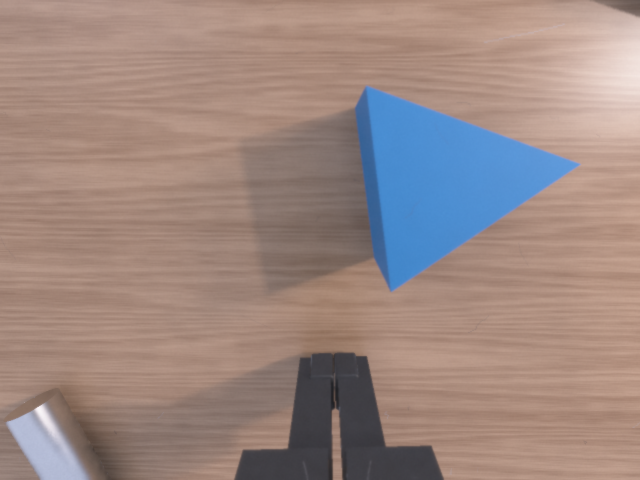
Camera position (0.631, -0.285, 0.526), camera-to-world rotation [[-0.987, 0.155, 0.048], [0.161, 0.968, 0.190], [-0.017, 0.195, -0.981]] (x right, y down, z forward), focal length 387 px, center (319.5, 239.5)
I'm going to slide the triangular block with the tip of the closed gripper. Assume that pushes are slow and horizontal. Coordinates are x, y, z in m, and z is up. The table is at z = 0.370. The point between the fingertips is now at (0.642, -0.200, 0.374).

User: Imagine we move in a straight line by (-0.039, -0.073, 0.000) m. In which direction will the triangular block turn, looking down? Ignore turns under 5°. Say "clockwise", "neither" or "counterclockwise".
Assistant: clockwise
